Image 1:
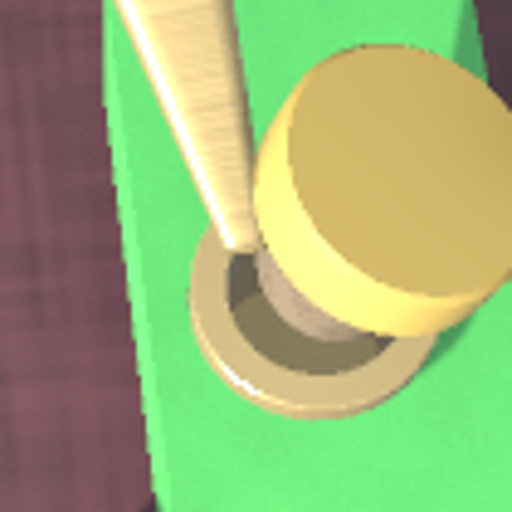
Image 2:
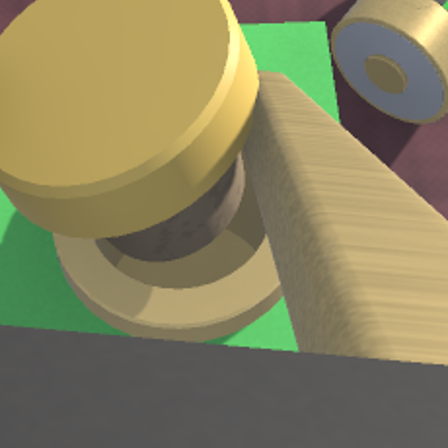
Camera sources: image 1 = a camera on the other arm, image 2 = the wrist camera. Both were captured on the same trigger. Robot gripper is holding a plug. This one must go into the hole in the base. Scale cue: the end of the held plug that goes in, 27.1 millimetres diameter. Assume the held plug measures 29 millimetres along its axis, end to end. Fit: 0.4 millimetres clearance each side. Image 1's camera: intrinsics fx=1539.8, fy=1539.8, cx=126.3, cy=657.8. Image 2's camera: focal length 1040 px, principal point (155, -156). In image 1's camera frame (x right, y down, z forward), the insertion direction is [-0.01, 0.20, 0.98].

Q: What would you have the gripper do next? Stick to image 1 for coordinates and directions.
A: Swing the plug's upper end 14° to the left and 6° nearer to the camera, pivoting on its leading end. Move the plug 0.7 mm to the left and 1.2 mm nearer to the camera. Then slide it straight in.
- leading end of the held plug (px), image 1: (328, 270)
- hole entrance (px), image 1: (318, 288)
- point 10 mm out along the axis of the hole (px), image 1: (327, 257)
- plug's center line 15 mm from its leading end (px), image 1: (370, 221)
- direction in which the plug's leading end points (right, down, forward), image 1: [-0.27, 0.22, 0.94]
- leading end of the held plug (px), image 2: (170, 189)
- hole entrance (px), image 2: (179, 200)
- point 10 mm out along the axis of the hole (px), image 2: (175, 160)
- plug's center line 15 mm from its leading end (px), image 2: (135, 128)
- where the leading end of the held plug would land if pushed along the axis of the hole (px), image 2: (172, 204)
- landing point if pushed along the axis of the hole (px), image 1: (324, 282)
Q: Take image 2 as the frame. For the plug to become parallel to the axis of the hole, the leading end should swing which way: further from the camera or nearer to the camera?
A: further
